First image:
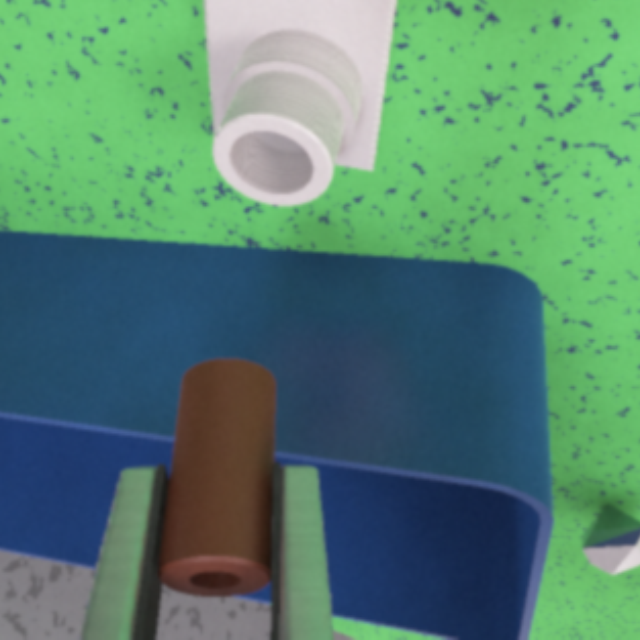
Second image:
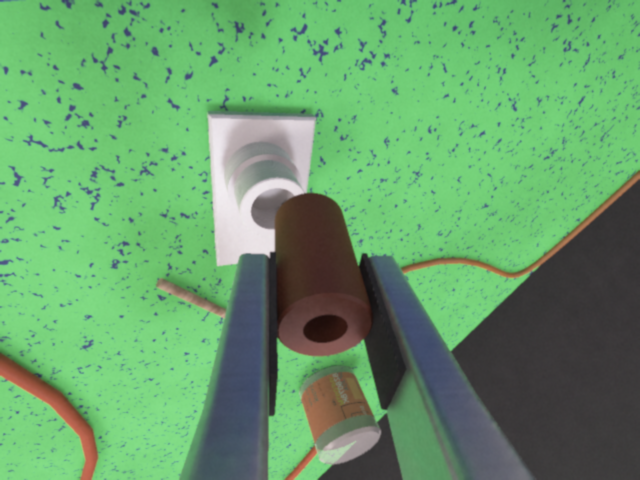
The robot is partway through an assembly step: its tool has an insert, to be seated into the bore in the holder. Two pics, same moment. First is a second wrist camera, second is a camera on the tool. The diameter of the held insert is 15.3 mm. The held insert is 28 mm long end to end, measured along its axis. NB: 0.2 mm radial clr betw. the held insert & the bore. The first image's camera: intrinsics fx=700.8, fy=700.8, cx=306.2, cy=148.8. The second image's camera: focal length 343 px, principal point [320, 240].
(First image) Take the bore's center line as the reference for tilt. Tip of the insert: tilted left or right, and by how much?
Left by 12°
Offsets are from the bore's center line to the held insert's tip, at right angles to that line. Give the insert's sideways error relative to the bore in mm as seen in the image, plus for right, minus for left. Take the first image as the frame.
+5 mm
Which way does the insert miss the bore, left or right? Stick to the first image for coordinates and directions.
right
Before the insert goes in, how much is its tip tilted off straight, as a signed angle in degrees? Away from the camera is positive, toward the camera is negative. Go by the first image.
+4°
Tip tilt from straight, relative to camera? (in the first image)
4° away from the camera.
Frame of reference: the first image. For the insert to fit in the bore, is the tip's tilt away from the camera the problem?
Yes
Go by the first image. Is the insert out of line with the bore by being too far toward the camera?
No
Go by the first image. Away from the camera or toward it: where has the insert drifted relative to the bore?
Away from it
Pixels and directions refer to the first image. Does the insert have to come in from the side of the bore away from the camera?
Yes
